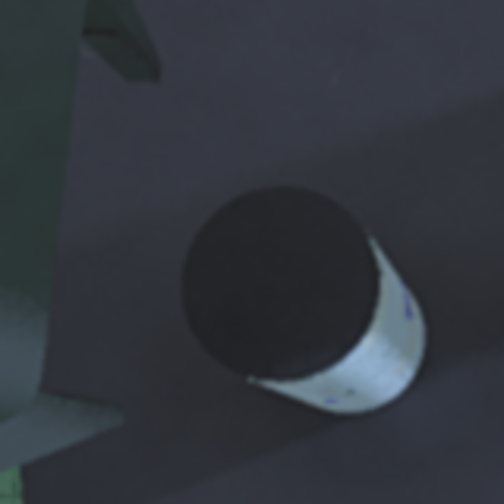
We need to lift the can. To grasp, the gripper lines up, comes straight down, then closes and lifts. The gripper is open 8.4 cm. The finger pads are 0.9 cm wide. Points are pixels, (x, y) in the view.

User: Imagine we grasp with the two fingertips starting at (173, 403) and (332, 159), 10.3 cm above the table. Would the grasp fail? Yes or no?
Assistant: No
